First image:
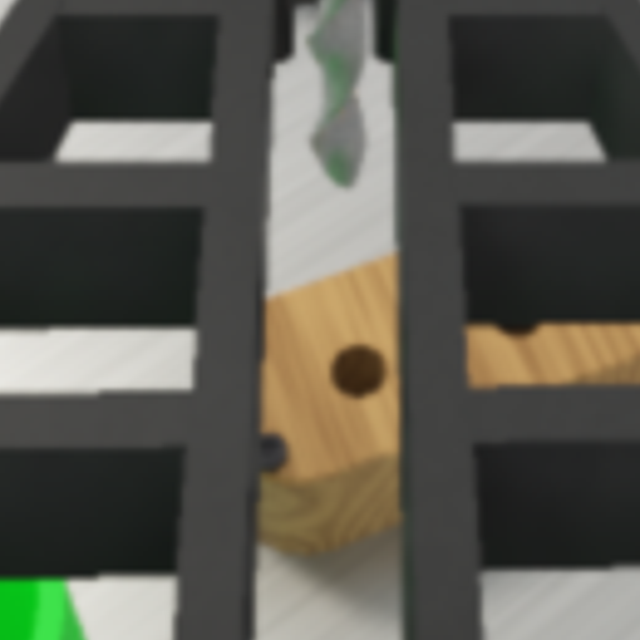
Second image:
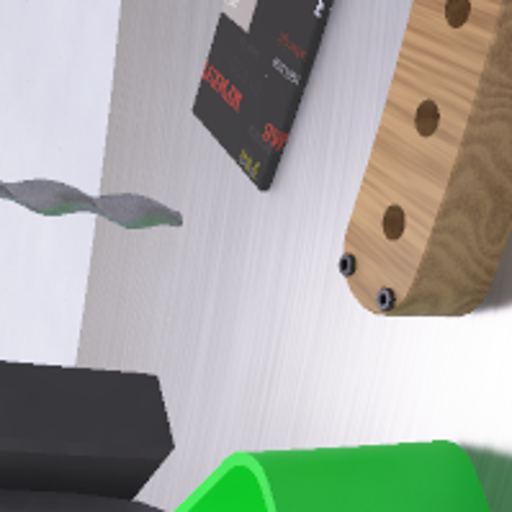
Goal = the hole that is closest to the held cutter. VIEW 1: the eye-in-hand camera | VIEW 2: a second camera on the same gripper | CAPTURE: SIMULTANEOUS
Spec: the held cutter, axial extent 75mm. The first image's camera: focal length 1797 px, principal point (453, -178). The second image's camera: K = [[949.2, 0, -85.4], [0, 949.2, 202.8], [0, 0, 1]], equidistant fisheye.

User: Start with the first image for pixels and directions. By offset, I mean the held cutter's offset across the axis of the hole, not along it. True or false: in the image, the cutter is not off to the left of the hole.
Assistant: False
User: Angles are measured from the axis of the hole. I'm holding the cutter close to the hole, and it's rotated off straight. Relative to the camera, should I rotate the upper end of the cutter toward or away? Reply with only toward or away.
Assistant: toward
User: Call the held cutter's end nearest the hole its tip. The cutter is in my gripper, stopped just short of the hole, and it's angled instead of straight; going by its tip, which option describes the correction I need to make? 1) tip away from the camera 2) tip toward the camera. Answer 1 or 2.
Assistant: 1
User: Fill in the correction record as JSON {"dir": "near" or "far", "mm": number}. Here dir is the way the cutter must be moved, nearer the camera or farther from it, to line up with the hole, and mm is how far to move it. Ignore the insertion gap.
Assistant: {"dir": "far", "mm": 2.3}
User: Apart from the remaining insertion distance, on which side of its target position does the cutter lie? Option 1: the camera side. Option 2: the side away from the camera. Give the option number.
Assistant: 1
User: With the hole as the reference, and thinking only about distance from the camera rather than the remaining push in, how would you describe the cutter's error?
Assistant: Closer to the camera than the target
